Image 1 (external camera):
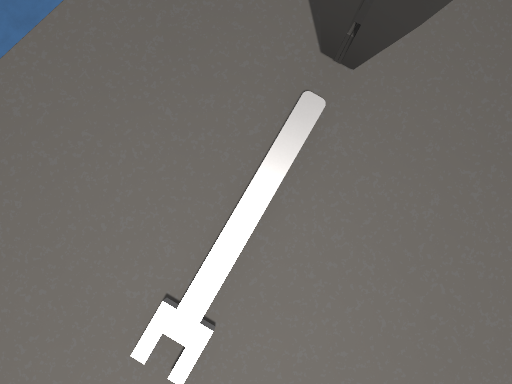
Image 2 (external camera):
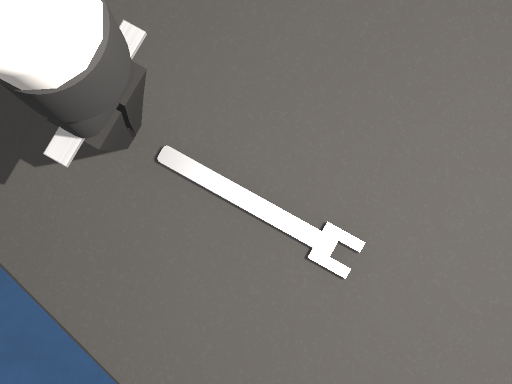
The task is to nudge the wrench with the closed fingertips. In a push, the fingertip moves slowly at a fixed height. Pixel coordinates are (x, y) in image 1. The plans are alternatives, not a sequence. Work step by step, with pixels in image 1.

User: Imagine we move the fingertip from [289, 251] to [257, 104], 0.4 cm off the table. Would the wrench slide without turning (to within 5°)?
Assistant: Center of mass: [231, 241]
Looking along the push, its line passes 2.8 cm right of the center of mass.
Pushing on the right turns it counterclockwise.
Answer: No.

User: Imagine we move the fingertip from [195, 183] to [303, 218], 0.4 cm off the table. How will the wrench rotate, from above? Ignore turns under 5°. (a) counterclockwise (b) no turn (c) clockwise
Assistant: Center of mass: [231, 241]
Looking along the push, its line passes 2.3 cm left of the center of mass.
Pushing on the left turns it clockwise.
Answer: c

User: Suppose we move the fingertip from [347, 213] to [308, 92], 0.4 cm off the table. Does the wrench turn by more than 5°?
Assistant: Center of mass: [231, 241]
Looking along the push, its line passes 6.1 cm right of the center of mass.
Pushing on the right turns it counterclockwise.
Answer: Yes

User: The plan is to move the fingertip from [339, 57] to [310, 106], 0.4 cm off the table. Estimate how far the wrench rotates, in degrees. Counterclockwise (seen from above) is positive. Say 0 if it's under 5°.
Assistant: Center of mass: [231, 241]
The line of the push goes through the center of mass.
That leaves almost no lever to turn it.
Answer: 0

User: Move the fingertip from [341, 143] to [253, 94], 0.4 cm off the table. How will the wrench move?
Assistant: Center of mass: [231, 241]
Looking along the push, its line passes 7.2 cm right of the center of mass.
Pushing on the right turns it counterclockwise.
Answer: It slides, and turns counterclockwise by about 25° (seen from above).

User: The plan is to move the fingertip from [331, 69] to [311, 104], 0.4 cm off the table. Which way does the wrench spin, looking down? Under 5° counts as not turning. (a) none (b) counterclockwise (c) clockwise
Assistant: Center of mass: [231, 241]
The line of the push goes through the center of mass.
That leaves almost no lever to turn it.
Answer: a
